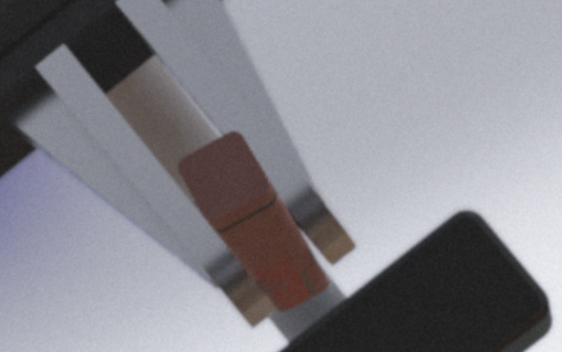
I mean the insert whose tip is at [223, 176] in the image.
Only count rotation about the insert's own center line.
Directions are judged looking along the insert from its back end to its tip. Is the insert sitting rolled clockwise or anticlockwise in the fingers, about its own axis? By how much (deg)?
10° anticlockwise

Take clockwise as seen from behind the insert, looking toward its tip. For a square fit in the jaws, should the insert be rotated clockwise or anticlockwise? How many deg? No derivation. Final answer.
10° clockwise

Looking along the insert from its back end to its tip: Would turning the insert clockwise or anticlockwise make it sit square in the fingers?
clockwise

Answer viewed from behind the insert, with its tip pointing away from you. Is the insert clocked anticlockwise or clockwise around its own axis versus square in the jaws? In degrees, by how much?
10° anticlockwise
